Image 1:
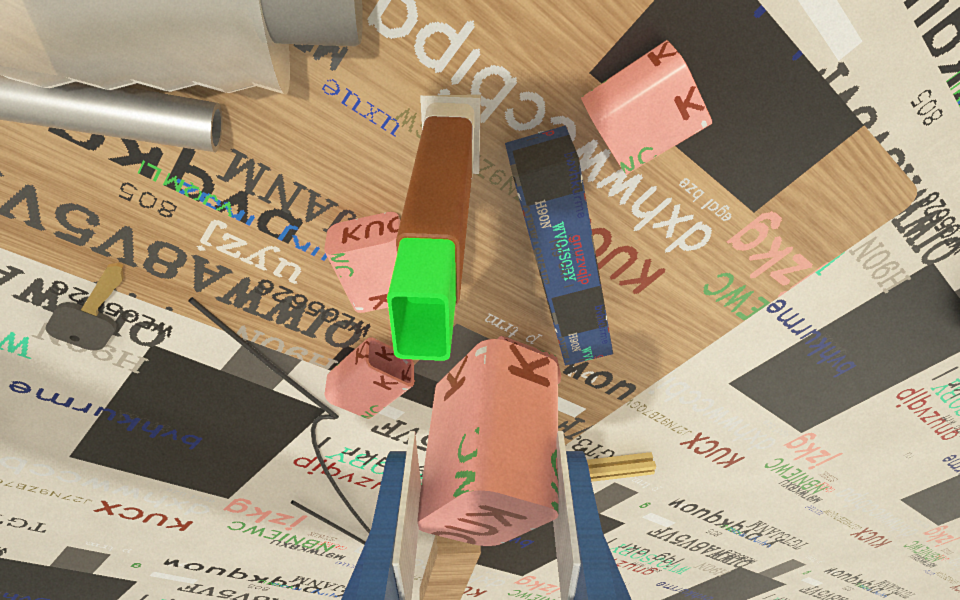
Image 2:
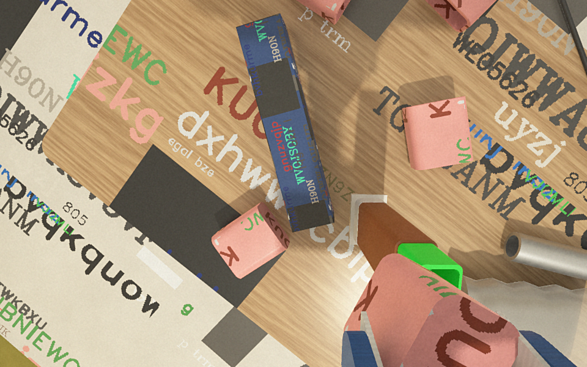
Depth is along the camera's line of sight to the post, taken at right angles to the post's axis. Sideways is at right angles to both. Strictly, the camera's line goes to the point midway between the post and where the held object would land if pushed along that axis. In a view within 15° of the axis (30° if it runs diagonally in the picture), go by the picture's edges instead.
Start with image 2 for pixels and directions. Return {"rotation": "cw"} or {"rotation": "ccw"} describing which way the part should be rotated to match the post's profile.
{"rotation": "ccw"}
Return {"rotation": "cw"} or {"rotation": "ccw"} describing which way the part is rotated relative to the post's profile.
{"rotation": "cw"}
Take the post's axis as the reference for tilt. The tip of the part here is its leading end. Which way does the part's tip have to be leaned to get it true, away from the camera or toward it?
Toward
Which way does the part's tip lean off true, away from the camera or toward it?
Away
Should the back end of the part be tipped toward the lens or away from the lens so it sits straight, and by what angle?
Away from the lens, 4°
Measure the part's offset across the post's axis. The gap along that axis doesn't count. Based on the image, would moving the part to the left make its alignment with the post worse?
Yes
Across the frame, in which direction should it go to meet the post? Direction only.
right
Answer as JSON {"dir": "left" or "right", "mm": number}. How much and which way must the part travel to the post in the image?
{"dir": "right", "mm": 12.2}
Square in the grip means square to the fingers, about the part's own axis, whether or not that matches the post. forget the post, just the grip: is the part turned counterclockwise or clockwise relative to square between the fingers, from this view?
clockwise
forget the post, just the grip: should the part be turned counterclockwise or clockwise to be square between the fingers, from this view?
counterclockwise
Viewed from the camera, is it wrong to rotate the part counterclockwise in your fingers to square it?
No
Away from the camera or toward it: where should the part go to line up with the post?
Away from it
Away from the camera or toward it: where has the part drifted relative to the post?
Toward it
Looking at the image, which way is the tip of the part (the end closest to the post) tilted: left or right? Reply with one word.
left
